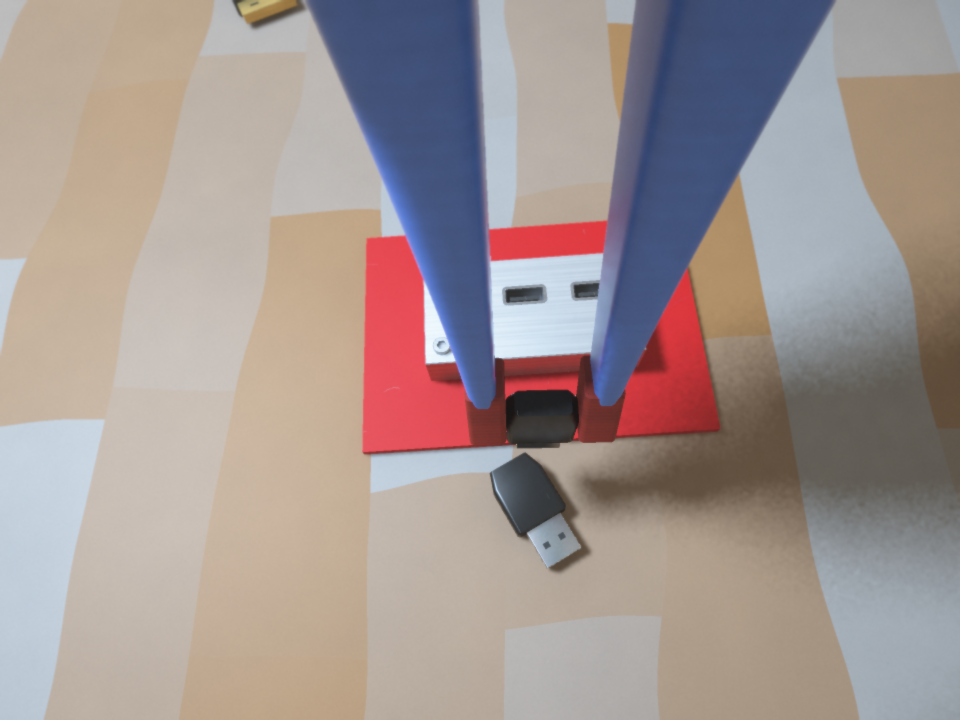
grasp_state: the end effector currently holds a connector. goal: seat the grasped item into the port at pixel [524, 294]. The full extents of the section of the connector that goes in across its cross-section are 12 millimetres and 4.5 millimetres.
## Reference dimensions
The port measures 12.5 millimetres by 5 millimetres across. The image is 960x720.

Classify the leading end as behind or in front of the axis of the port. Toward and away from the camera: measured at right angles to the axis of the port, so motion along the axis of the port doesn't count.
In front
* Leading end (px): (537, 440)
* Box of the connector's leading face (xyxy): [515, 432, 559, 449]
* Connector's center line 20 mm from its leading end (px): (540, 419)
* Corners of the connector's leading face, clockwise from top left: (515, 433), (559, 432), (559, 448), (516, 449)
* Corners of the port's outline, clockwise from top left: (505, 289), (542, 286), (544, 300), (506, 303)
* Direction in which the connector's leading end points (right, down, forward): [0.05, 0.39, 0.92]
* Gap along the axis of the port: 12.6 mm
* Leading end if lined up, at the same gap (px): (525, 275)
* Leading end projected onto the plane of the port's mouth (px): (536, 451)
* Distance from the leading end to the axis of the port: 52.5 mm
